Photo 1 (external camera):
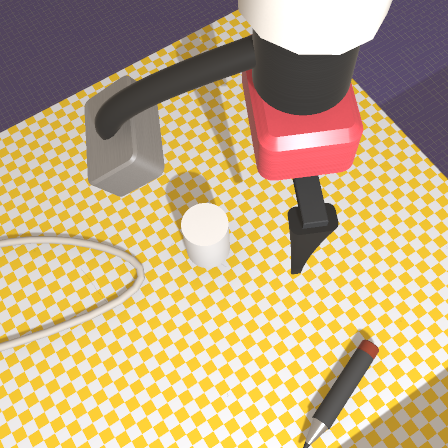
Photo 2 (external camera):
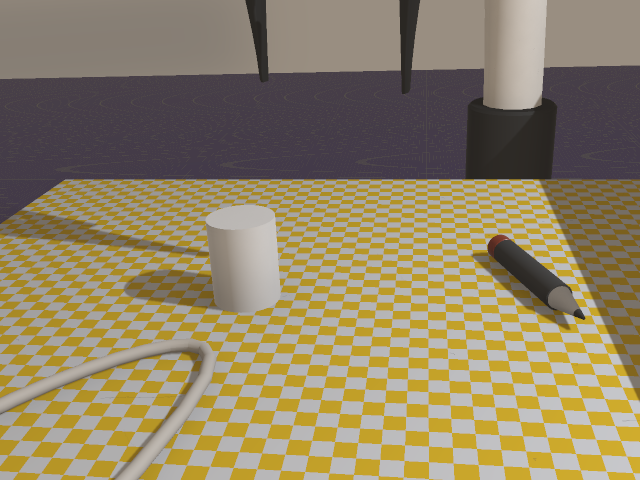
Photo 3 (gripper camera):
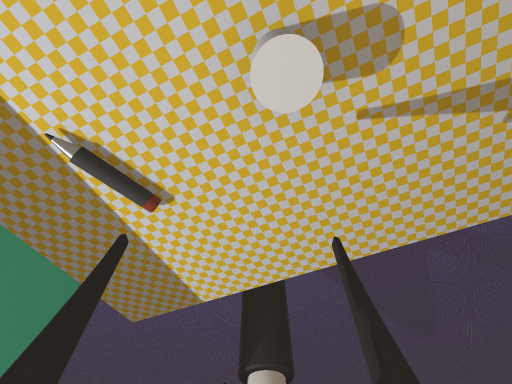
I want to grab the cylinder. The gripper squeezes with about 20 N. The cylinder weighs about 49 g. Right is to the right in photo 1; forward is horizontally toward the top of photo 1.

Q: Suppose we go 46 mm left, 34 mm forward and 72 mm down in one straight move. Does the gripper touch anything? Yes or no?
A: No
